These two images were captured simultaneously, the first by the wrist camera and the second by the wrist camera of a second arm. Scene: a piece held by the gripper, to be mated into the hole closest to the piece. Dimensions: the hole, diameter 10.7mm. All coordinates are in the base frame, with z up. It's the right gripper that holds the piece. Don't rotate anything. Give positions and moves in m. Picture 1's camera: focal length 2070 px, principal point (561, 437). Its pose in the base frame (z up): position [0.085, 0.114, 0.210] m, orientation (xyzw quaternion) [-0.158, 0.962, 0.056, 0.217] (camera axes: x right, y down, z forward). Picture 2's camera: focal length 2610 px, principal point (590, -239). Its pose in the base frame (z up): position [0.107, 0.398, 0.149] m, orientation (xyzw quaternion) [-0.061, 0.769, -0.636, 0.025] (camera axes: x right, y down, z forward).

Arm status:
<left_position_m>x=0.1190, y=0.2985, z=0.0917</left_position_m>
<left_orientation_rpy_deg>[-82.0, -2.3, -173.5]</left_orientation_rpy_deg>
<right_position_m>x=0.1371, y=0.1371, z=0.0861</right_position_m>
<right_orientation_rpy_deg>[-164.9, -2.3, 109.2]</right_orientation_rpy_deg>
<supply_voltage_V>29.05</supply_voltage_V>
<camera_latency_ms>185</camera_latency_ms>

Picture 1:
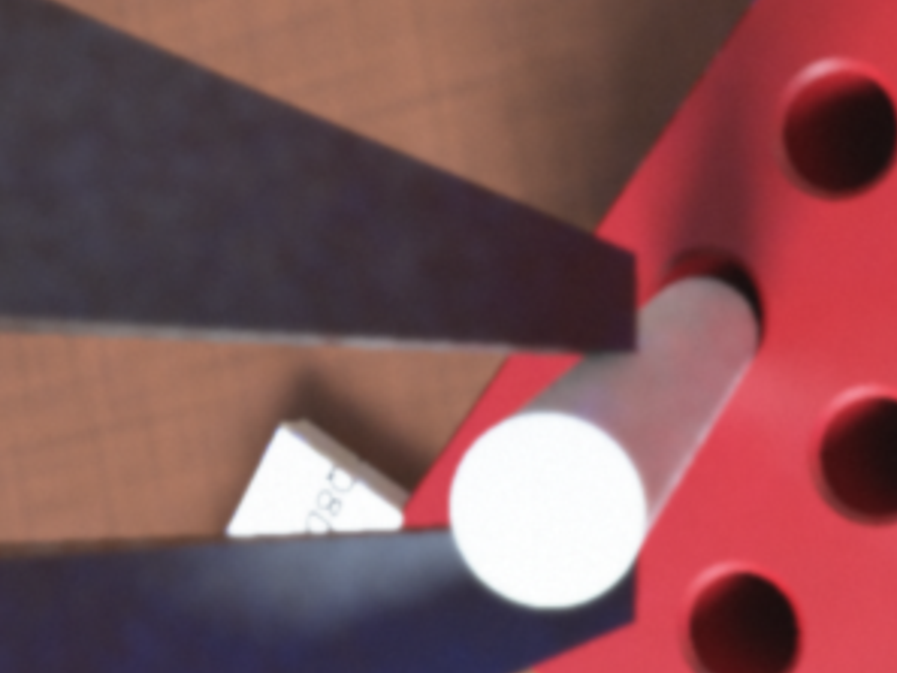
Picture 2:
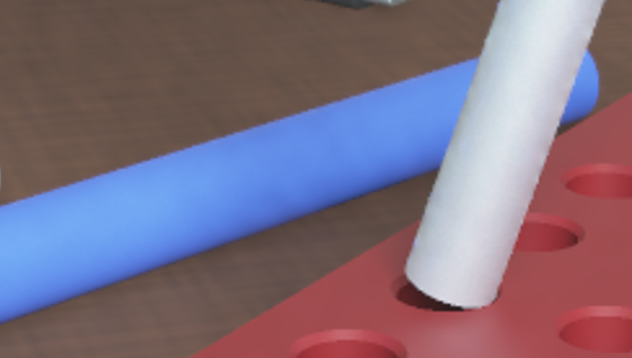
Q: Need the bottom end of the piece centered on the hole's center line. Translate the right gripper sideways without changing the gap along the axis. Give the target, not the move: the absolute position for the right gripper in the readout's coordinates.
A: x=0.1379, y=0.1353, z=0.0861
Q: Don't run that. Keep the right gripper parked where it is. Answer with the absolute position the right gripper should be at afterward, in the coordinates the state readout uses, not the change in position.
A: x=0.1371, y=0.1371, z=0.0861
